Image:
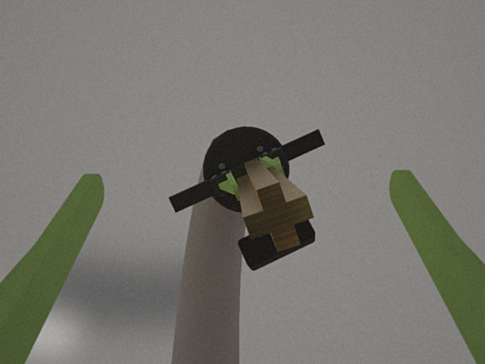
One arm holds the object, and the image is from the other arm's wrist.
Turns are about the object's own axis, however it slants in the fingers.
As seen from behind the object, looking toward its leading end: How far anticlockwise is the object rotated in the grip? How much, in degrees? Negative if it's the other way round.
4.9
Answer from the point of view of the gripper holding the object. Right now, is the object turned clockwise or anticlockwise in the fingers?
anticlockwise
